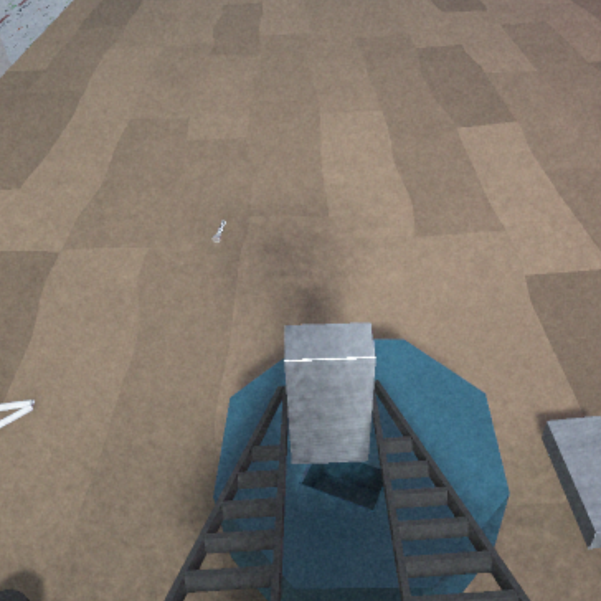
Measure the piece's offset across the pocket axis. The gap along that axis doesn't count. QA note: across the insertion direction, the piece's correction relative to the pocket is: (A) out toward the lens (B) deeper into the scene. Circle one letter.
B
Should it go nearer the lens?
No
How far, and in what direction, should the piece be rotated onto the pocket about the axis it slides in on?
26 degrees clockwise
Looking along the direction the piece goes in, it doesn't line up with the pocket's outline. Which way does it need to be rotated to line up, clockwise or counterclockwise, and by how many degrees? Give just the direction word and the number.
clockwise 26
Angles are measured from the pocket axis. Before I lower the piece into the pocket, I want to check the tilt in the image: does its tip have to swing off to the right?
Yes
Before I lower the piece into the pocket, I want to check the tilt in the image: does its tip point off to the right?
No
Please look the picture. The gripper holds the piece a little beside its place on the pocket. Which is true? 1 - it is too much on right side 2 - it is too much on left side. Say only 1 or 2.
2
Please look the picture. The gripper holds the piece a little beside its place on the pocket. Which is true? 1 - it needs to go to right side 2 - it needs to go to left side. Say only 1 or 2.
1
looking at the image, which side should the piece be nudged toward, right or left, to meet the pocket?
right
